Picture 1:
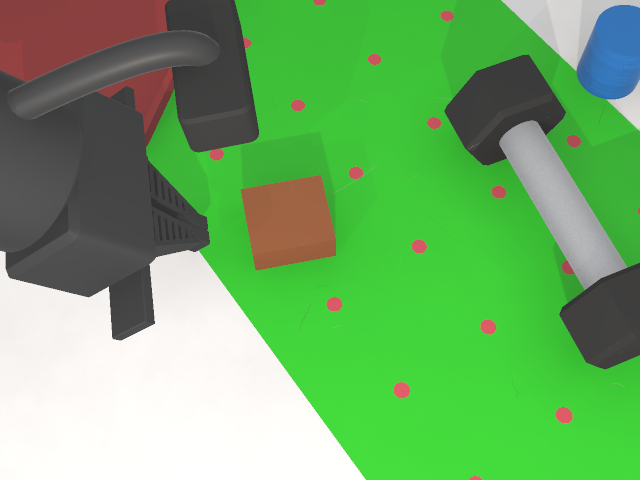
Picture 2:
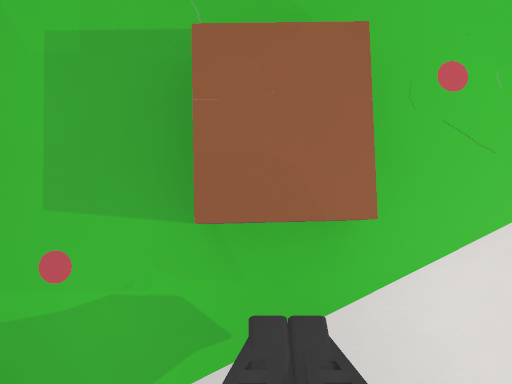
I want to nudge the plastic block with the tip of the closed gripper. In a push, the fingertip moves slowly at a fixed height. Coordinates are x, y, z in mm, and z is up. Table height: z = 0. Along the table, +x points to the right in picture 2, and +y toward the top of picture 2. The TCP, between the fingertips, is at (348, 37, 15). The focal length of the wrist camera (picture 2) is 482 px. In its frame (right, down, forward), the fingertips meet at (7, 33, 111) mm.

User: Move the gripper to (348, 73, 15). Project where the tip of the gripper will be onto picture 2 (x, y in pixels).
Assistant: (282, 180)

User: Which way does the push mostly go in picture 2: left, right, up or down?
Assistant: up

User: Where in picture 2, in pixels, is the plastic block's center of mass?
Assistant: (280, 129)

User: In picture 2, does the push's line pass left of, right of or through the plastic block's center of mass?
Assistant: Through it

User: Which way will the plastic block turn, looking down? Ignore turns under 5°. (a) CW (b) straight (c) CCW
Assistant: b
